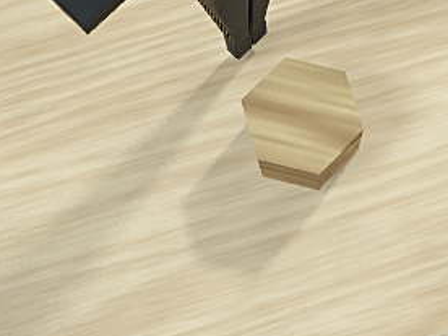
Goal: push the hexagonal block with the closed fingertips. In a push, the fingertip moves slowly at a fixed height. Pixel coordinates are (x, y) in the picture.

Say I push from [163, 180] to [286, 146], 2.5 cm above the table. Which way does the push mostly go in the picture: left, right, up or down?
right

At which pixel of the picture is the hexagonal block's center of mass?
[302, 126]

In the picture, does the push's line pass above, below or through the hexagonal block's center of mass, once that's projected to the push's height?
Below it

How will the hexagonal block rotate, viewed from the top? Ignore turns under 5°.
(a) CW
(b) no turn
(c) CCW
c
